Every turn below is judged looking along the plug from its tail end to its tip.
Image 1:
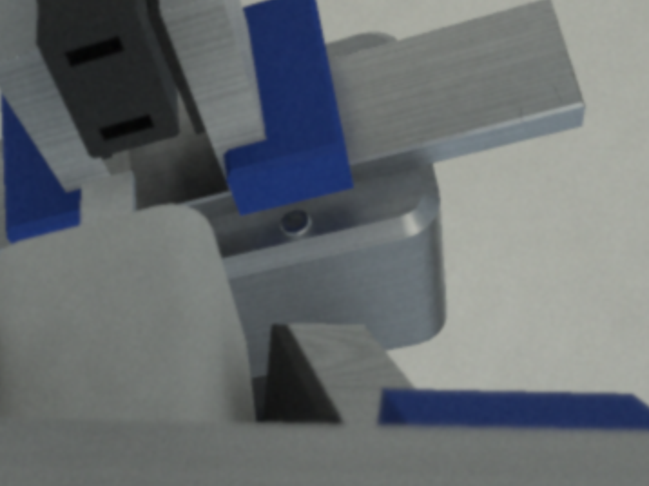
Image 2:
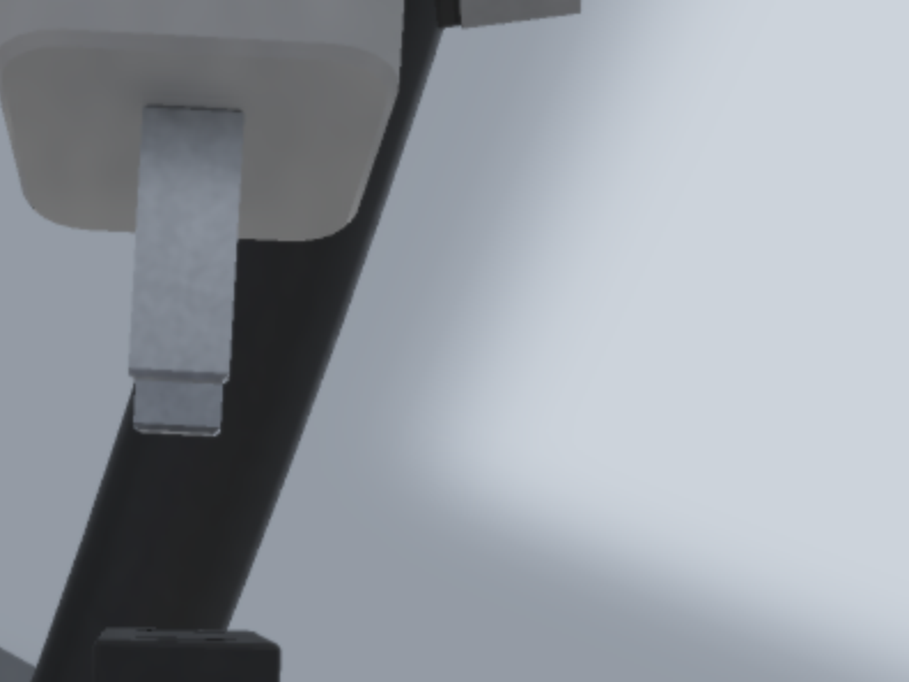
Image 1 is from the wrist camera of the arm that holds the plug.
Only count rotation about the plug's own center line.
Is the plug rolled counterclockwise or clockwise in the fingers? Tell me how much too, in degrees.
Counterclockwise, 19°
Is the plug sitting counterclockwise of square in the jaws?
Yes
